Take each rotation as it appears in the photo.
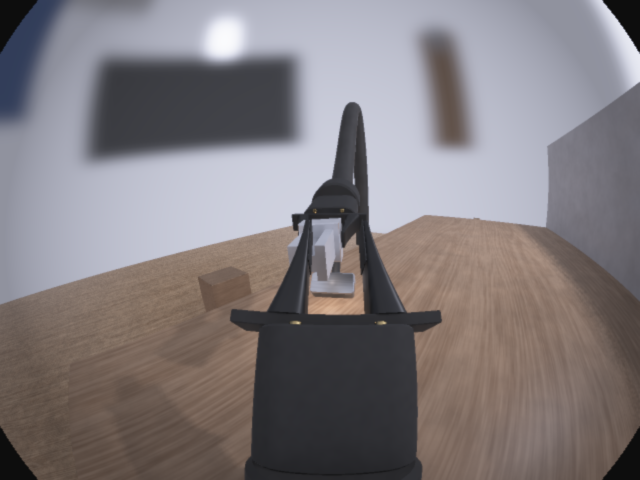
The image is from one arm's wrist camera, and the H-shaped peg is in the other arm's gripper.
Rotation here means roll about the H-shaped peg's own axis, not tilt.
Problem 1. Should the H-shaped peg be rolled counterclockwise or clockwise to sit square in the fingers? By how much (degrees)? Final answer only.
2° clockwise
